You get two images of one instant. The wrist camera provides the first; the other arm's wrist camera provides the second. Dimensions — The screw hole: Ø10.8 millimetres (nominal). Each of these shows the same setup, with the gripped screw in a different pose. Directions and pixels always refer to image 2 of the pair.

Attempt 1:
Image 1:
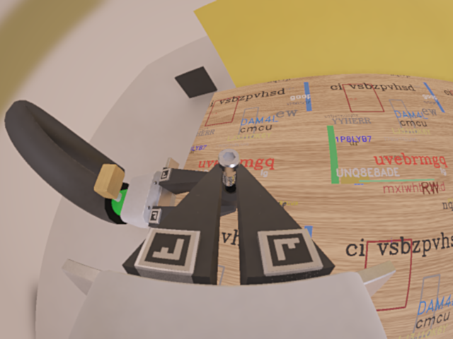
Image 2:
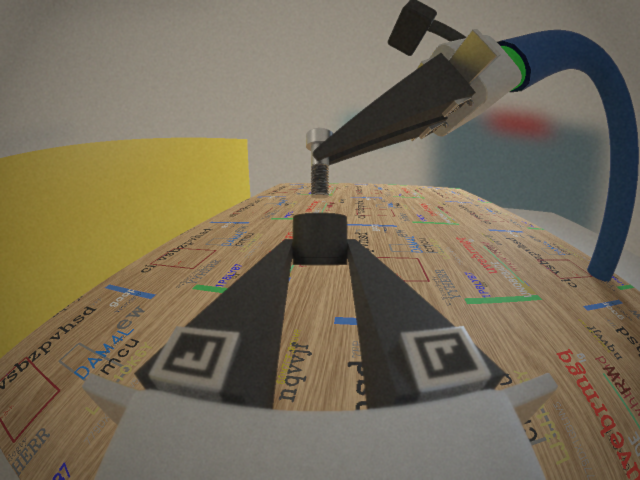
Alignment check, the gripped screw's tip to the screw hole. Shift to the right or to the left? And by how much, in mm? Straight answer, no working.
0.1 mm right
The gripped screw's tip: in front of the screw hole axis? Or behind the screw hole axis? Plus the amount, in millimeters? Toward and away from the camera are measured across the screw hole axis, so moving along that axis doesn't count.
1.6 mm in front
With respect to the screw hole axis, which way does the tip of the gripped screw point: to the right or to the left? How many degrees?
0 deg
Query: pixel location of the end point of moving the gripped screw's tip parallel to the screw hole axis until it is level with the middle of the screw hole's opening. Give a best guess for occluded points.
(319, 216)

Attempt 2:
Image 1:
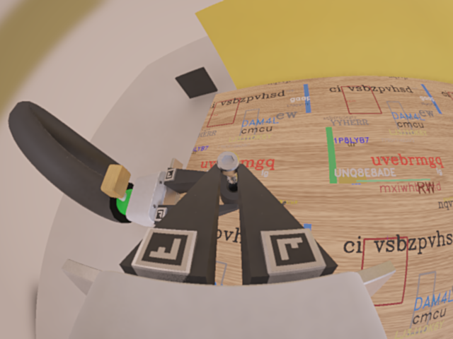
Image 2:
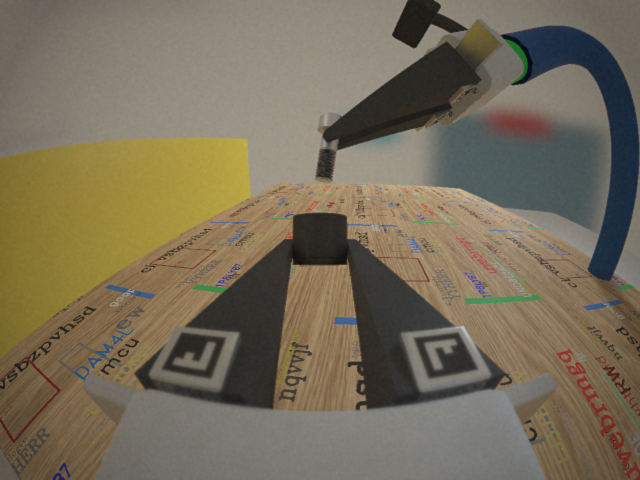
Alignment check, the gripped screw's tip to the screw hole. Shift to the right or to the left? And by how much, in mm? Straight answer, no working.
1.9 mm left
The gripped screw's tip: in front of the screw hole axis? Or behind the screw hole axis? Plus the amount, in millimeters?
1.1 mm in front
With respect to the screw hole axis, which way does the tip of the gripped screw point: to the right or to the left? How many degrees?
9 deg left
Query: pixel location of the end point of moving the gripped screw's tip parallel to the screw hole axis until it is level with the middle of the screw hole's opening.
(323, 217)

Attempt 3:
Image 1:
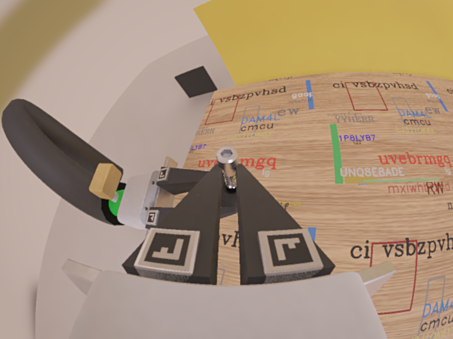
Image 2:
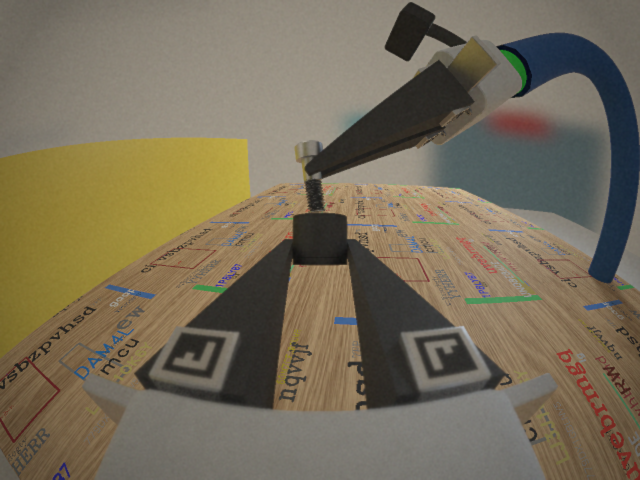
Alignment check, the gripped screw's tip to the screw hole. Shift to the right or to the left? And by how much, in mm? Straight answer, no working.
1.6 mm right
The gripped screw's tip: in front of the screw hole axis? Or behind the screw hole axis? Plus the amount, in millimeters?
0.1 mm in front
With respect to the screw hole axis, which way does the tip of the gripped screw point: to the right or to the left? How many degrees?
7 deg right
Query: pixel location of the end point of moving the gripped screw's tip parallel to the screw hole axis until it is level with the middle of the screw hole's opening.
(316, 217)

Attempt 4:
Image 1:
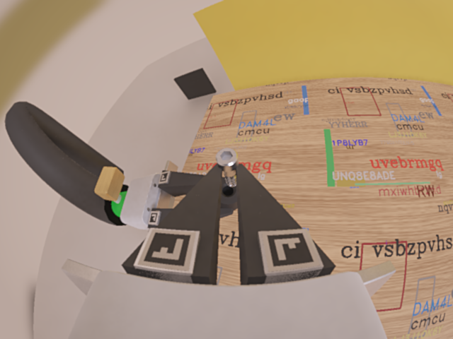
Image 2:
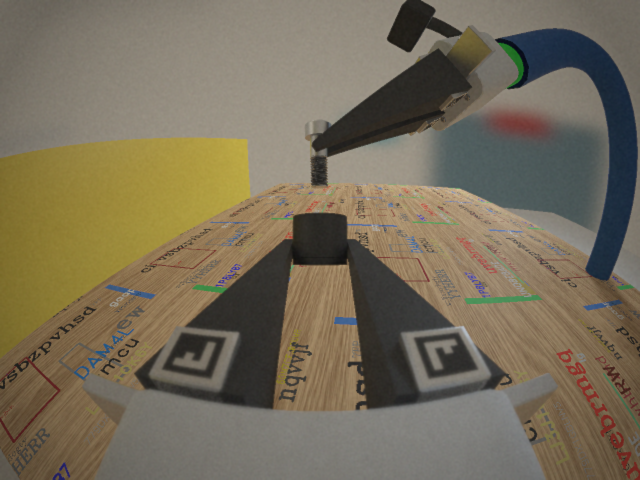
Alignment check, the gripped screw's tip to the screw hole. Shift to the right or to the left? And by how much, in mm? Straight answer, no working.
0.2 mm right
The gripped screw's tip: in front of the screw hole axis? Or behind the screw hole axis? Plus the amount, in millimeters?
3.5 mm behind
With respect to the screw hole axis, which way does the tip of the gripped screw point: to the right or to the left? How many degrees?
1 deg right
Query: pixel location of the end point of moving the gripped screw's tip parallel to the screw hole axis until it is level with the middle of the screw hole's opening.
(319, 218)
